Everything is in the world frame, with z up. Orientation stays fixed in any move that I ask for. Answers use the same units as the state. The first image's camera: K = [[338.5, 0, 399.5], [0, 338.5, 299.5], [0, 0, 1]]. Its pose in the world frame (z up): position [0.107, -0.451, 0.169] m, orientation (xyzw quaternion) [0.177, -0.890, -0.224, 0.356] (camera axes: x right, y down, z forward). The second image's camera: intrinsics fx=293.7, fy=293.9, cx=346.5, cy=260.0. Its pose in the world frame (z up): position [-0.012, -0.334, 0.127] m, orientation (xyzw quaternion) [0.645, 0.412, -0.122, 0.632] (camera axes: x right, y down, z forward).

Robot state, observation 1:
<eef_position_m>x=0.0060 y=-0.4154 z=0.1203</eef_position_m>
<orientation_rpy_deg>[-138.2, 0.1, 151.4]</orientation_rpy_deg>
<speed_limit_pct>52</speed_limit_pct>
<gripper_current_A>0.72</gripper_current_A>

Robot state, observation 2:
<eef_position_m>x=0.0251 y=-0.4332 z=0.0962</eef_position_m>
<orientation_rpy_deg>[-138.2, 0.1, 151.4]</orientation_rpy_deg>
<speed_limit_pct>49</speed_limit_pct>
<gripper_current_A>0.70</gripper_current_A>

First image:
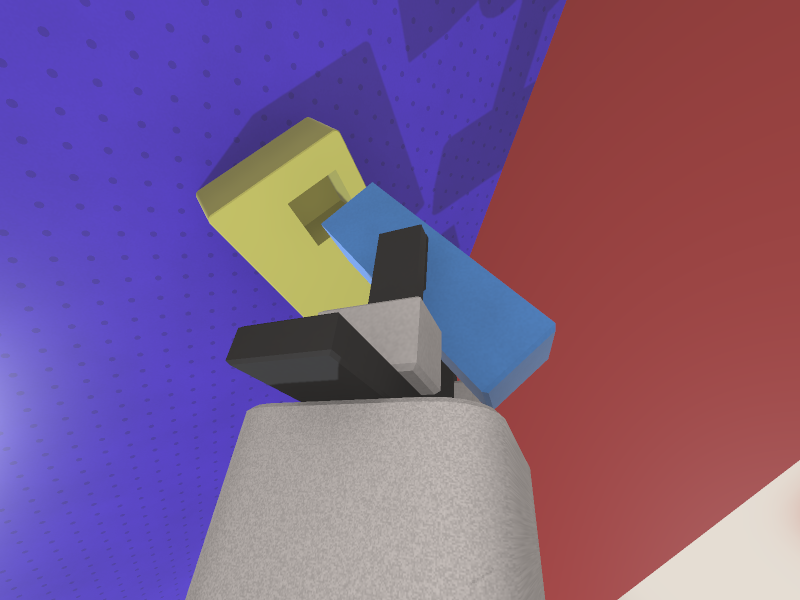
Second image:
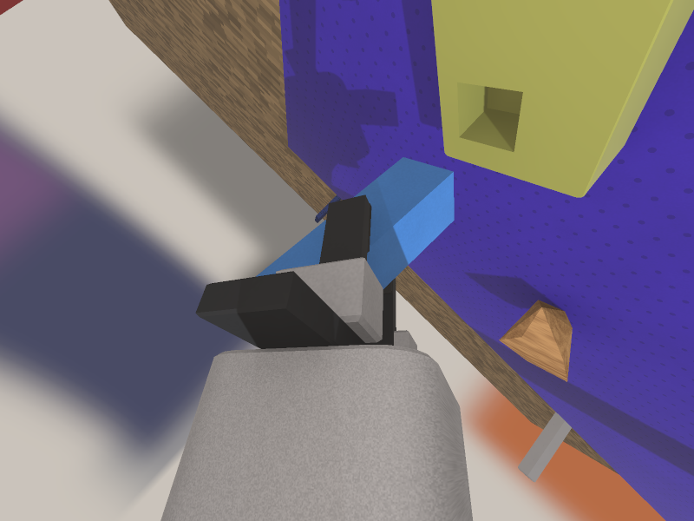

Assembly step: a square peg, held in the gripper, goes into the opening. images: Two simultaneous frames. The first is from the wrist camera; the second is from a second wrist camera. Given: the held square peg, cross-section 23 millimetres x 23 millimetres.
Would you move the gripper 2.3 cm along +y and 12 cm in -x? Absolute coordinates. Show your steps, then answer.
Now at x=0.0251 y=-0.4332 z=0.0962
Move by x=-0.1200 y=0.0230 z=0.0000
x: 0.0251 - 0.1200 = -0.0949
y: -0.4332 + 0.0230 = -0.4102
z: 0.0962 + 0.0000 = 0.0962
So: x=-0.0949 y=-0.4102 z=0.0962
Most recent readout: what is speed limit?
49%
